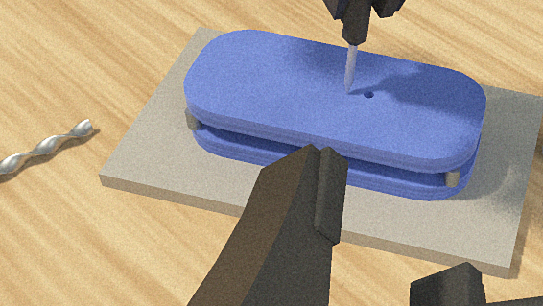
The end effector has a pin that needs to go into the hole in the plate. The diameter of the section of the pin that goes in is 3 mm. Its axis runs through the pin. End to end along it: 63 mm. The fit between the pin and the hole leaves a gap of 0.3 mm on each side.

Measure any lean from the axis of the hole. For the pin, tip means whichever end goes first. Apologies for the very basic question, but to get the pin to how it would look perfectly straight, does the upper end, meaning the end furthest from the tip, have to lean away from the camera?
No

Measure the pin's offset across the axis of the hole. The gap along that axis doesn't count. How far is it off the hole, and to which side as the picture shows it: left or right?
7 mm to the left

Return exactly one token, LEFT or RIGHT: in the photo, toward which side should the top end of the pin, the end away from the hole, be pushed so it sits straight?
LEFT
